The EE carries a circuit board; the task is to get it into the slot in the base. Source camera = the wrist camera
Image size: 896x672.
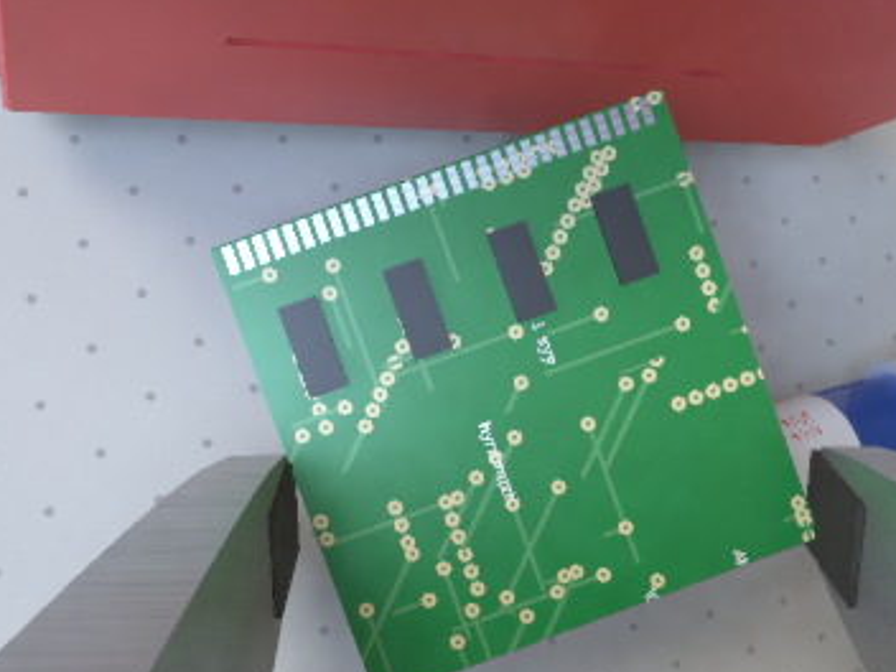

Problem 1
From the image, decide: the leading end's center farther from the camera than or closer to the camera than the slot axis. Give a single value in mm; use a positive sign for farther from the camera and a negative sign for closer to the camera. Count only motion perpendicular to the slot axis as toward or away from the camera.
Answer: 14.9

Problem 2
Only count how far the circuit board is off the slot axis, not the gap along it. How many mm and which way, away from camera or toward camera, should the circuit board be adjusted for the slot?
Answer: 14.9 mm toward the camera.

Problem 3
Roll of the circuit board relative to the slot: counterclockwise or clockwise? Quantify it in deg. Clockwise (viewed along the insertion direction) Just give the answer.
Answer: 19.1 degrees counterclockwise

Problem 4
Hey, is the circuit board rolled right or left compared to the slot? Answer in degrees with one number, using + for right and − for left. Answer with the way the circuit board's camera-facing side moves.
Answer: -19.1

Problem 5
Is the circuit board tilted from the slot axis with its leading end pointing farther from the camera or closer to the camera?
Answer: Closer

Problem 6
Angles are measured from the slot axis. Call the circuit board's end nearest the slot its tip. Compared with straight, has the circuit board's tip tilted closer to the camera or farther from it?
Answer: Closer to the camera.

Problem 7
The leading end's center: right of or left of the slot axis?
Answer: Left

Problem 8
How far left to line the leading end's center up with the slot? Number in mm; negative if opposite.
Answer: -7.9

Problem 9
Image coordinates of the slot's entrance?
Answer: x=497, y=59

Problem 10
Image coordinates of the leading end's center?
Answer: x=436, y=169

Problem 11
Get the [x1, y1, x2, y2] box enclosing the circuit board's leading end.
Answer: [217, 90, 653, 247]

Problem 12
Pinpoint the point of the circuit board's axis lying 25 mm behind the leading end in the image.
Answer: x=503, y=353

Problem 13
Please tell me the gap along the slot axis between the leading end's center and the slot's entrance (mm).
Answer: 9.2

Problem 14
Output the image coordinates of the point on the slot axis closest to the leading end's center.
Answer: x=501, y=139

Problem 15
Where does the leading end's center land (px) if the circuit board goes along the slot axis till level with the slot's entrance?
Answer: x=433, y=97
